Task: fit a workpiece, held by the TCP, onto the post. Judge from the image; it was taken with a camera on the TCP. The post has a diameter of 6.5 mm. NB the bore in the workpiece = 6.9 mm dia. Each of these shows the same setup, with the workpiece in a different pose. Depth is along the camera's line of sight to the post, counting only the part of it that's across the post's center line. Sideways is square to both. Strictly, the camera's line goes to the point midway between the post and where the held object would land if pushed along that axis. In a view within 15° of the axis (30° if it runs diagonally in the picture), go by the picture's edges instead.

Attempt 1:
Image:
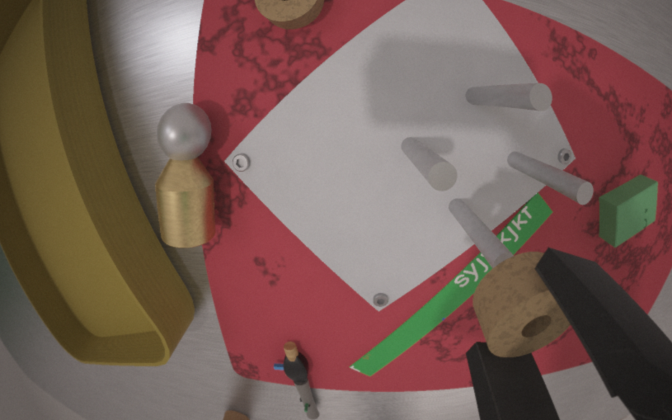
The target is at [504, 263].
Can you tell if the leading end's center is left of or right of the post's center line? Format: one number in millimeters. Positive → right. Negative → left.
-1
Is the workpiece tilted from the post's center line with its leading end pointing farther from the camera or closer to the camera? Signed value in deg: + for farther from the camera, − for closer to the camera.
-5
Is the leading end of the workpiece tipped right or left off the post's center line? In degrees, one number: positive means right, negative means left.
+6
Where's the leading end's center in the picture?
[516, 288]
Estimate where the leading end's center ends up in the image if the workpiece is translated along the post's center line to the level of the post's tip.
[498, 265]

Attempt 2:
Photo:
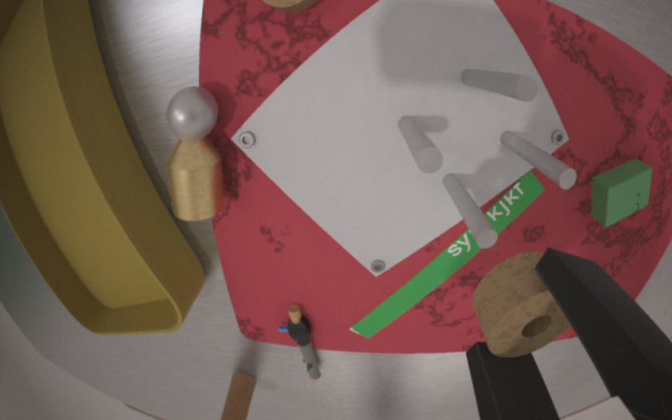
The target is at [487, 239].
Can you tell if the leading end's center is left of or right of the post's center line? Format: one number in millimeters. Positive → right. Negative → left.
0
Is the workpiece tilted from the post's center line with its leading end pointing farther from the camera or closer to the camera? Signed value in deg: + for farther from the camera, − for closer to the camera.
0
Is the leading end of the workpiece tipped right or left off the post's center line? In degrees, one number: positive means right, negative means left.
0
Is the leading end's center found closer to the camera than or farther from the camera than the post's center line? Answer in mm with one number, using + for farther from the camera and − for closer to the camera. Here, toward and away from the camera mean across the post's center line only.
0
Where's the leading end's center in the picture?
[516, 288]
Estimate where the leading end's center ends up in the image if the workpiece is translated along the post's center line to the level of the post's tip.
[487, 239]

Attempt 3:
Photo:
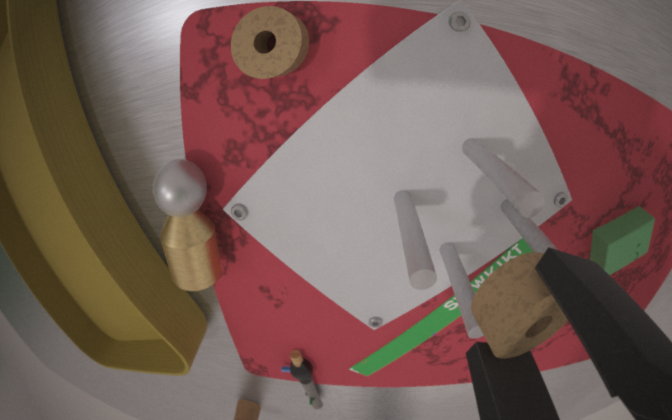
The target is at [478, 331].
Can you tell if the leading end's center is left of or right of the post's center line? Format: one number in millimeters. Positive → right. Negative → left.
+13
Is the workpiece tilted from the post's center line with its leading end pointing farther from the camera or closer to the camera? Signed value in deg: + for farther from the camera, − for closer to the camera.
-7
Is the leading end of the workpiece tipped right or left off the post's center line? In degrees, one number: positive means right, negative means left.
-7
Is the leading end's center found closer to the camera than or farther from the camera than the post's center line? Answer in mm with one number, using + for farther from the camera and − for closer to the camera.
-20
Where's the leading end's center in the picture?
[512, 288]
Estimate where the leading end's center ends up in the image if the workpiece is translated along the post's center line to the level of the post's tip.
[502, 271]

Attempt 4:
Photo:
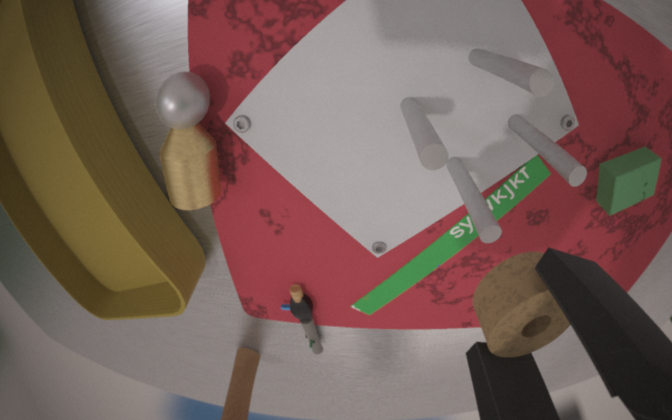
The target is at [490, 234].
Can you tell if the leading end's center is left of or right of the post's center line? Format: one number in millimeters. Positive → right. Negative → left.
0
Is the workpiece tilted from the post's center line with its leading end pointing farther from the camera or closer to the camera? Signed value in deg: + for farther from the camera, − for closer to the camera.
+6
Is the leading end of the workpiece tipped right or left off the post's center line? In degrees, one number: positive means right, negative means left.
-4
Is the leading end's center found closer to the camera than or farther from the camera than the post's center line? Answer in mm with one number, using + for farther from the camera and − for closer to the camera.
0
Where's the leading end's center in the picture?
[516, 288]
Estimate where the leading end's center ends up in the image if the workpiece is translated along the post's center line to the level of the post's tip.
[491, 234]

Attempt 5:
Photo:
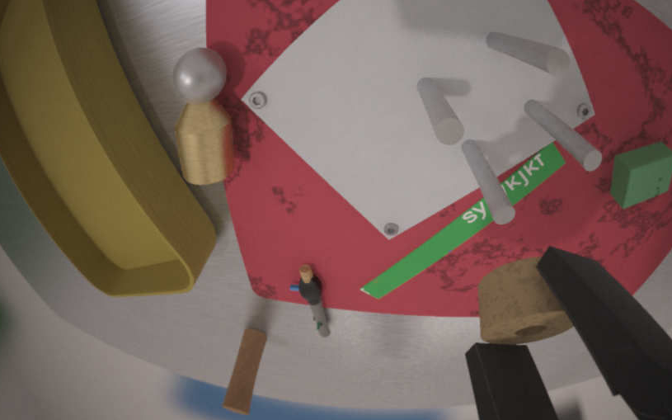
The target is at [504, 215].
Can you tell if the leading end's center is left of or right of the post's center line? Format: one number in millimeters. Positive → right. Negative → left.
-2
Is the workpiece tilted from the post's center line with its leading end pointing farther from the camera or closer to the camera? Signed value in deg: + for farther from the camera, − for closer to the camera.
-7
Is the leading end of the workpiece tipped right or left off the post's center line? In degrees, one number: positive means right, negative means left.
+10
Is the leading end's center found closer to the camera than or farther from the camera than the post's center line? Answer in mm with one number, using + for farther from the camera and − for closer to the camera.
+1
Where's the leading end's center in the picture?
[523, 281]
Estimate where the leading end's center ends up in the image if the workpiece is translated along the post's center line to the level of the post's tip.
[499, 220]

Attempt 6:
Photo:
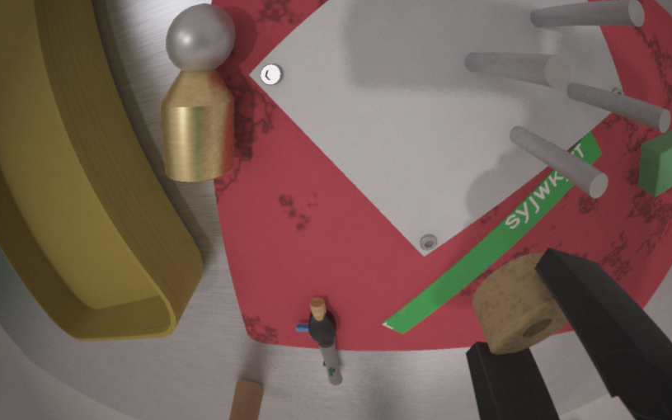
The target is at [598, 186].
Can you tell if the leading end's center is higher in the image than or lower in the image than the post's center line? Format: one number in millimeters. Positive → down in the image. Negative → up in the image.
+30
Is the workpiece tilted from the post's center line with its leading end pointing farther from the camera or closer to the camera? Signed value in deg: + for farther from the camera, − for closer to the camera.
-8
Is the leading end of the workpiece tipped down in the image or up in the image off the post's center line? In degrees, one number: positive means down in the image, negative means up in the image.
-4
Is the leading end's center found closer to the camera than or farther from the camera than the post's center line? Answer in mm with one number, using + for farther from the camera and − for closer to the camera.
-3
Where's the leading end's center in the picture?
[515, 285]
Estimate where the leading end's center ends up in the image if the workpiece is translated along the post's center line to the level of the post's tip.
[507, 272]
